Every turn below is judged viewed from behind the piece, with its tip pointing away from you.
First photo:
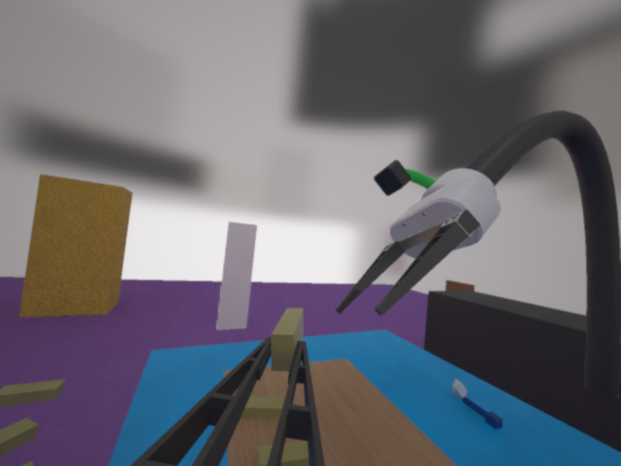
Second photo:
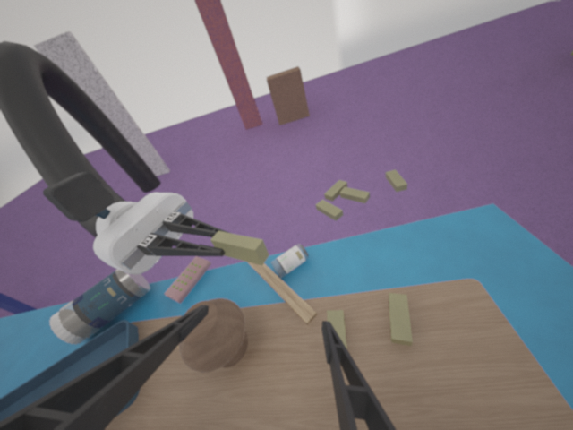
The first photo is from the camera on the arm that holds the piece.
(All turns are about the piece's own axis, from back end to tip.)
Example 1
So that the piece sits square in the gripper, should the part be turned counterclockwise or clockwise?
Clockwise
